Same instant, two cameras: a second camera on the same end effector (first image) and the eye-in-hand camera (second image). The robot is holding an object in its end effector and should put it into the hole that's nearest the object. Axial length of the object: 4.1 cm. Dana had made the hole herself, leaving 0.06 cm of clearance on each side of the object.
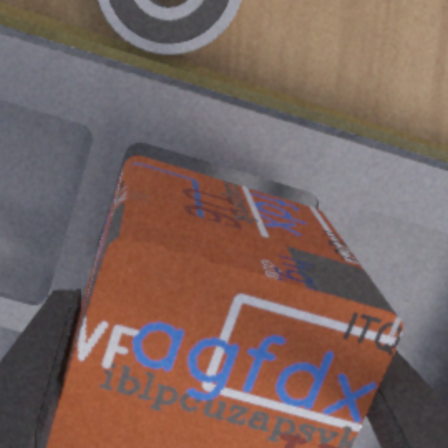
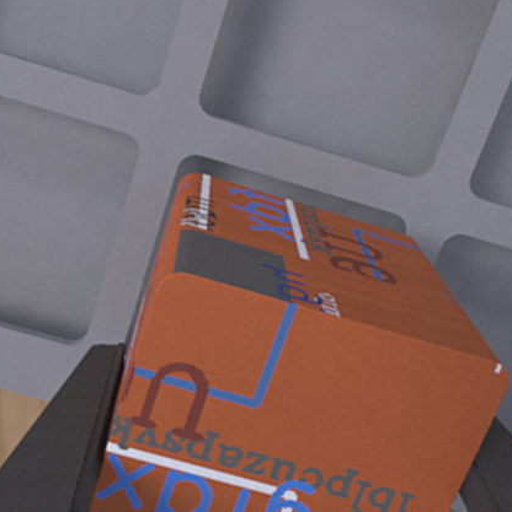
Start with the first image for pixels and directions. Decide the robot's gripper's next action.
It's lined up and straight, so guide it straight in.
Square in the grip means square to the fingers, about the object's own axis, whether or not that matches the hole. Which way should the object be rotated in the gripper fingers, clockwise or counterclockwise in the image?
Counterclockwise
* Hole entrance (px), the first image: (196, 258)
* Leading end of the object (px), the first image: (197, 276)
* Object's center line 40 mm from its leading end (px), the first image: (213, 405)
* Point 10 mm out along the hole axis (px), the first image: (198, 279)
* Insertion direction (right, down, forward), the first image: [-0.01, -0.25, 0.97]
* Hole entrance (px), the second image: (261, 291)
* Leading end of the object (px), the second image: (265, 313)
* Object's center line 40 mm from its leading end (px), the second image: (283, 468)
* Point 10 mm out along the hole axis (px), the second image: (264, 315)
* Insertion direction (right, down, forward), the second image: [0.00, -0.27, 0.96]
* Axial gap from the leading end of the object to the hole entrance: 8.9 mm
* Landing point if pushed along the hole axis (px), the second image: (262, 291)
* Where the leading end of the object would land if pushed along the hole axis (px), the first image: (195, 257)
